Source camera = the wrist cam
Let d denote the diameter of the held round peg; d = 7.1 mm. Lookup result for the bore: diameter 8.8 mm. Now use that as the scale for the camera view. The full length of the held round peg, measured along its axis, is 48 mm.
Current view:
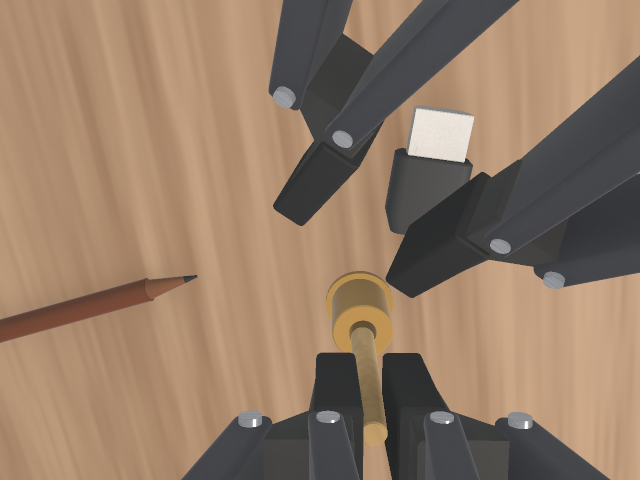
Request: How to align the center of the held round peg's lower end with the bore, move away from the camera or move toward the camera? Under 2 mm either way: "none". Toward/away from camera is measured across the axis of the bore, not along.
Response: none
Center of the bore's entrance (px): (362, 332)
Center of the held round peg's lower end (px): (362, 336)
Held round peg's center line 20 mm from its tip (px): (366, 371)
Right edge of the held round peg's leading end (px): (373, 335)
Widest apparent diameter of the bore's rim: 28 px
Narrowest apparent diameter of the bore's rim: 24 px
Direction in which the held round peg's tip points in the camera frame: [0.01, -0.35, 0.94]
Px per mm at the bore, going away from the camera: 2.8
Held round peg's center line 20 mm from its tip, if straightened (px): (366, 372)
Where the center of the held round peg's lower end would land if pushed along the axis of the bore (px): (361, 332)
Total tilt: 0 deg
